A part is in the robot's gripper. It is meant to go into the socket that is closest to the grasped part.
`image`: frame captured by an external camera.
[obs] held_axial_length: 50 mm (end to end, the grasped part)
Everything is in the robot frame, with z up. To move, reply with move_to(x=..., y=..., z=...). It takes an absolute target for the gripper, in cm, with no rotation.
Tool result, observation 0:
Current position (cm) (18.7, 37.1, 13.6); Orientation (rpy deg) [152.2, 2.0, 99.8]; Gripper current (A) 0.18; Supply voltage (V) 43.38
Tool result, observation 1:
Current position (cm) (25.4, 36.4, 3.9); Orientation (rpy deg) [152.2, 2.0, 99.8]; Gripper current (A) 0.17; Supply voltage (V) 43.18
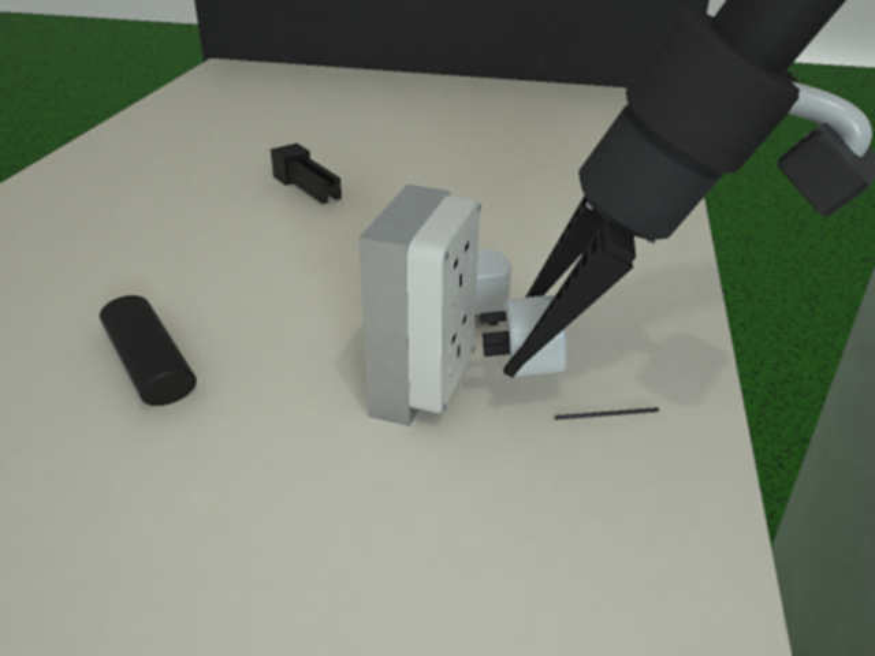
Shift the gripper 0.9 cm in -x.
move_to(x=24.5, y=36.4, z=3.9)
